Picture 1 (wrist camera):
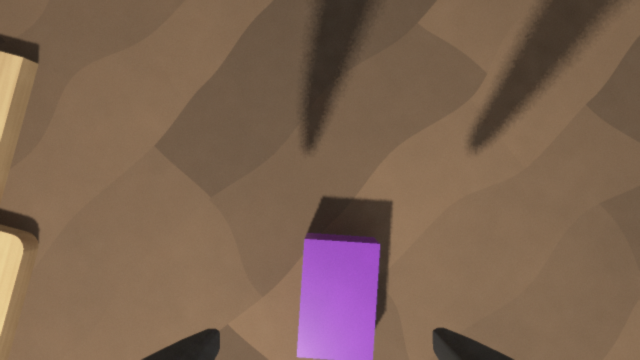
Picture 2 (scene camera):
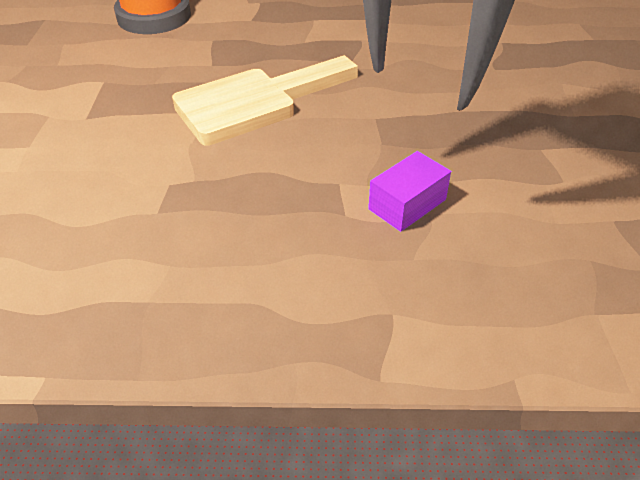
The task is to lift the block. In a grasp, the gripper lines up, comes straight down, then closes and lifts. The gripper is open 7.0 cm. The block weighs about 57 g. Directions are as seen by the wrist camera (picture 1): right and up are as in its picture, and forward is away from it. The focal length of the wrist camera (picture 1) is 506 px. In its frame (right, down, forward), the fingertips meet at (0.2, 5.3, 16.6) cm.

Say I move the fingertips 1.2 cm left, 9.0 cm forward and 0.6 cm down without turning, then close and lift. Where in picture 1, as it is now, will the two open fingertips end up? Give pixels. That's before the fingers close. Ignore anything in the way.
(231, 295) and (369, 294)

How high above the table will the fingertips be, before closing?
1.6 cm

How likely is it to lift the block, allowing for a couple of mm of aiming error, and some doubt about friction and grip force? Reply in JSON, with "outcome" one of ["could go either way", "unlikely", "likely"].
{"outcome": "could go either way"}
